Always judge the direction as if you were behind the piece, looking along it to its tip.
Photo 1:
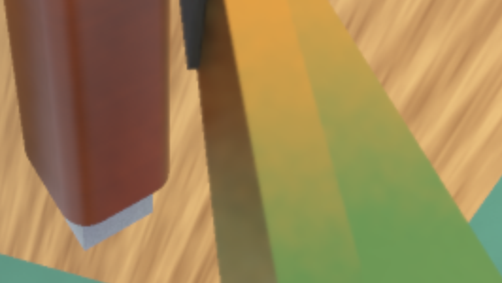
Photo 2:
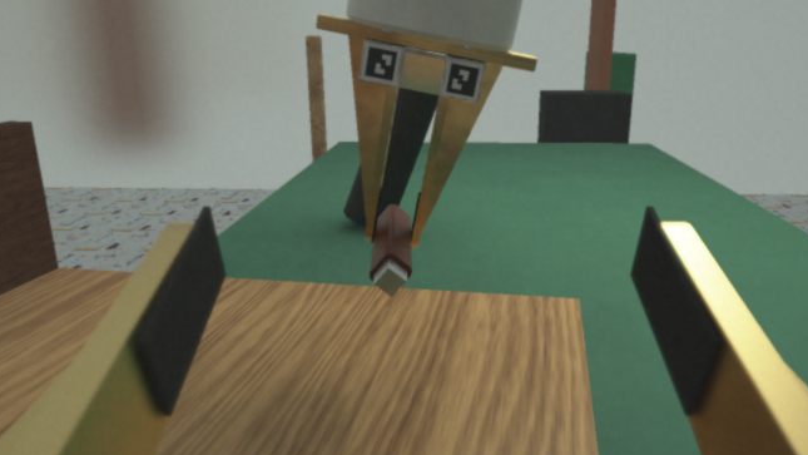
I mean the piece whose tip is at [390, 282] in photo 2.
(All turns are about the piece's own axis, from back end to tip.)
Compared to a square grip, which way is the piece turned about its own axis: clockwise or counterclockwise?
Counterclockwise
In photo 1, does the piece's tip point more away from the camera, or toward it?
Away
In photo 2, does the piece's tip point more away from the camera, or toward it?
Toward
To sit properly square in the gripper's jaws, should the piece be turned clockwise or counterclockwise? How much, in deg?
Clockwise, 29 degrees
